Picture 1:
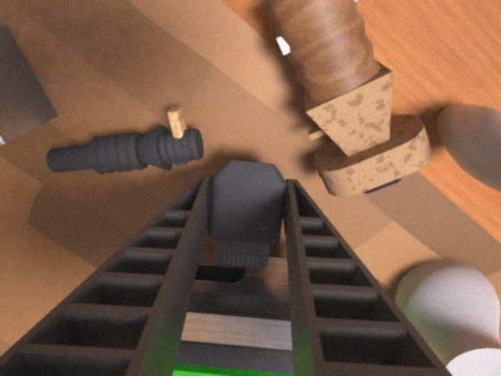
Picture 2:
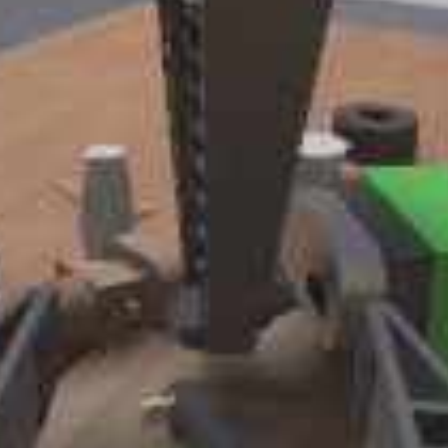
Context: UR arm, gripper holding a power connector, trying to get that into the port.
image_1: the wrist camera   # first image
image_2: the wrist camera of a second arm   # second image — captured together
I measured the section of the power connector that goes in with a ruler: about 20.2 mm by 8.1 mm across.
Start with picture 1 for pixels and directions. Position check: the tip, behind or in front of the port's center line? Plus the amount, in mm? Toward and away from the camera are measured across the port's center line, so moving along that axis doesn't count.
0.7 mm in front

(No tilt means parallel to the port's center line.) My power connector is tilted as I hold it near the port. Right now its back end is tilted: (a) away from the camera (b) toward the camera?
a

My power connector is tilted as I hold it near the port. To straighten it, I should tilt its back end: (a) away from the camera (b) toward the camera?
b

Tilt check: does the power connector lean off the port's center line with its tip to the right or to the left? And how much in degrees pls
5° left

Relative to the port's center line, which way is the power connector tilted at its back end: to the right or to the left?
right

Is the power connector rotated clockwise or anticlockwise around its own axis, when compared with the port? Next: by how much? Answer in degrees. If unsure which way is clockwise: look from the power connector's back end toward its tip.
2° anticlockwise
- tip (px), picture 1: (240, 263)
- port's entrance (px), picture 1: (217, 273)
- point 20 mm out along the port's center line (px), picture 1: (216, 230)
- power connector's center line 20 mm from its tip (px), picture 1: (246, 210)
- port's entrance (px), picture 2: (316, 293)
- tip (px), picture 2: (290, 282)
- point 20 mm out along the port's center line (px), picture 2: (251, 298)
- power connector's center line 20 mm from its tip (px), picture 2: (229, 306)
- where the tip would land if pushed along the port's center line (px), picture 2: (308, 280)
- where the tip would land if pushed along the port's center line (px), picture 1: (240, 275)

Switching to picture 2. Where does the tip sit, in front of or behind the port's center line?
behind

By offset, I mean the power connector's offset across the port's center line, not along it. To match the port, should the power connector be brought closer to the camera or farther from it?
Closer
